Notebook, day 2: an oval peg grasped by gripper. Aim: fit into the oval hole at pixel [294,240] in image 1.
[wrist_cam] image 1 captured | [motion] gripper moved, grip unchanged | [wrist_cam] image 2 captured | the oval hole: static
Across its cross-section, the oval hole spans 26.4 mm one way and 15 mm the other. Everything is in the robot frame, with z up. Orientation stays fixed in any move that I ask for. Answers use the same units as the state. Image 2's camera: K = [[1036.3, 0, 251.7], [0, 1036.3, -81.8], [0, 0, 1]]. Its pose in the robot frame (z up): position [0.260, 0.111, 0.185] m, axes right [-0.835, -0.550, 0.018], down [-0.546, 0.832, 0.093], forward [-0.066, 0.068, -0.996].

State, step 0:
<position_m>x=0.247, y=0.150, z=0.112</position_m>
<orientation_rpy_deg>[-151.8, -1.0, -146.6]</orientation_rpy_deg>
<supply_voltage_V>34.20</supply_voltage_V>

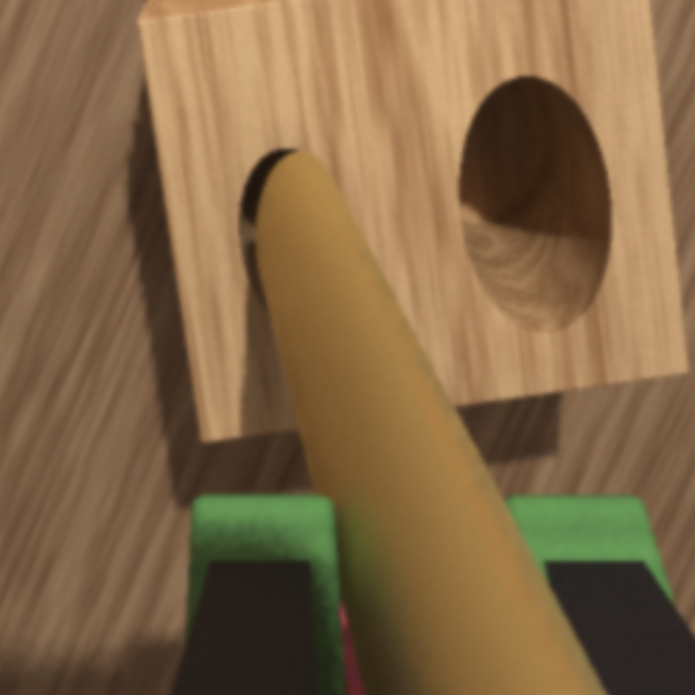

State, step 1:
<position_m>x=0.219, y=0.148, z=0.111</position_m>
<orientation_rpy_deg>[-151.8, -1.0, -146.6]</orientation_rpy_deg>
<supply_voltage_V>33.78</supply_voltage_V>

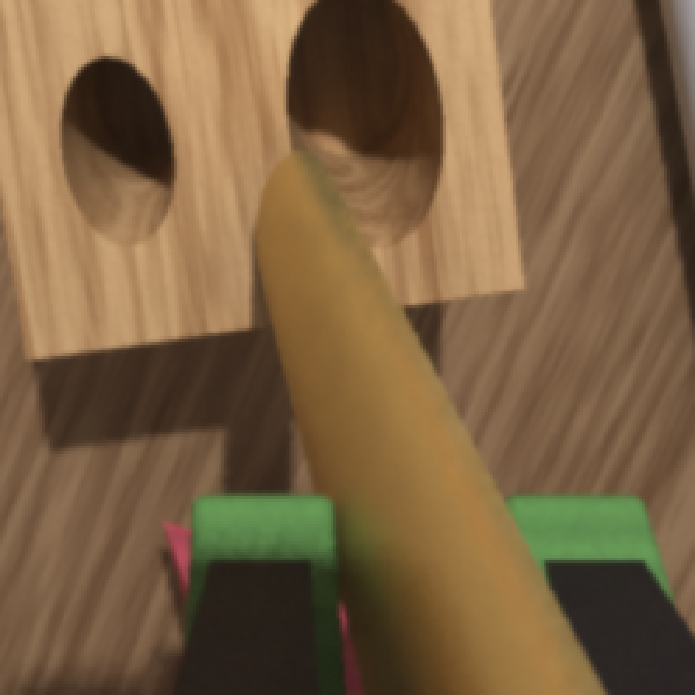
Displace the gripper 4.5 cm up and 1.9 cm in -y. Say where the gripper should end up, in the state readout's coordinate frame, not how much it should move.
x=0.219, y=0.129, z=0.156
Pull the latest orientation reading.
[-151.8, -1.0, -146.6]
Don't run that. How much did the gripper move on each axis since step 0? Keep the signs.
x=-0.028, y=-0.002, z=-0.001
